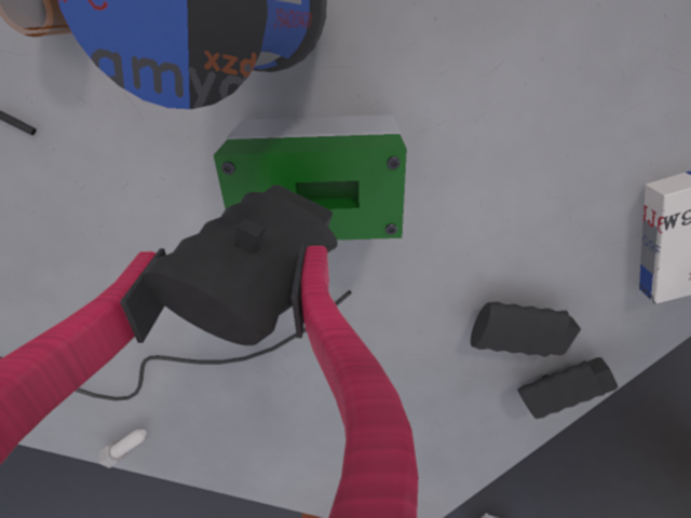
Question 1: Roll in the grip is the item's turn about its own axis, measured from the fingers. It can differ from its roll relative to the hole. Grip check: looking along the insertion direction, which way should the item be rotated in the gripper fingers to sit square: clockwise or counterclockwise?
Counterclockwise

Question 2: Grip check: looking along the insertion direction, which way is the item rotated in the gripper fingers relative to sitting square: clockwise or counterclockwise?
Clockwise

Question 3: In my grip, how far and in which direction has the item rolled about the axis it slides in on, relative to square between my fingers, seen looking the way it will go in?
20° clockwise

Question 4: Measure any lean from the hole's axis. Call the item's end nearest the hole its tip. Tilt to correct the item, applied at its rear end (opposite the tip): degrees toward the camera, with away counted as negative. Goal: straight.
5°

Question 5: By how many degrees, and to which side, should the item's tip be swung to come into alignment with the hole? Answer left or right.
21 degrees, left

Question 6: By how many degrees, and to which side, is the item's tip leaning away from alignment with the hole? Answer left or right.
21 degrees, right

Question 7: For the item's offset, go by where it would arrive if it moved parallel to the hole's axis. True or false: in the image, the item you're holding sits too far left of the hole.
True

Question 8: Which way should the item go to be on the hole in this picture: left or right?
right

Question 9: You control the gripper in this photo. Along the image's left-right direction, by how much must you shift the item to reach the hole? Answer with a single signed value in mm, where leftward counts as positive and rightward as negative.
-10 mm

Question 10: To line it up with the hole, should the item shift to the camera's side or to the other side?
the camera's side

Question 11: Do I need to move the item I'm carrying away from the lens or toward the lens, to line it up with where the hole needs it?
I need to move it toward the lens.

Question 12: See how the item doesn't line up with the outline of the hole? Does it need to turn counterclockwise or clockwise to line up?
counterclockwise
